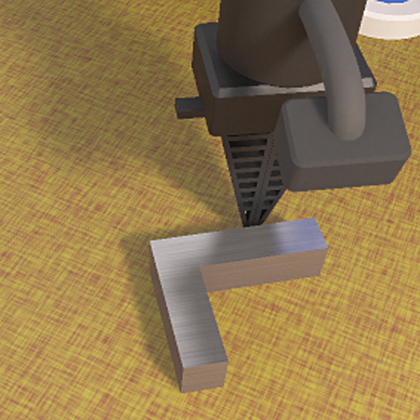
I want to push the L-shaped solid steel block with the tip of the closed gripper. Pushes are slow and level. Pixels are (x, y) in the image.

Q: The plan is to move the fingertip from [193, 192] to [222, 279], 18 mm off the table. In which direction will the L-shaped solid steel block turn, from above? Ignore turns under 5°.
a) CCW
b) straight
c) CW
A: b
